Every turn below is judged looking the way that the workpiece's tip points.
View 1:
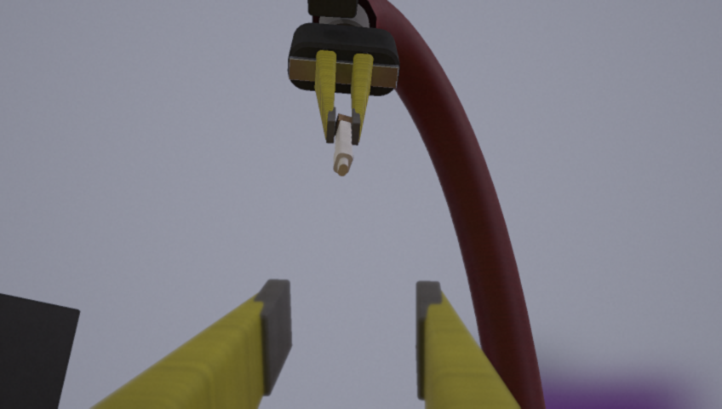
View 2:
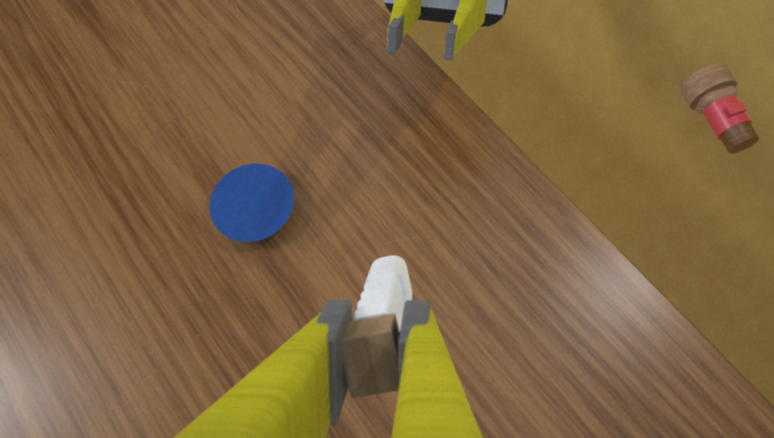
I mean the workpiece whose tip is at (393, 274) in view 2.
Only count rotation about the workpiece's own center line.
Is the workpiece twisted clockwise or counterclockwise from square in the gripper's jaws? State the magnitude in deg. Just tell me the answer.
11° counterclockwise
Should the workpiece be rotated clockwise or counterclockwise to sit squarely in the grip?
clockwise
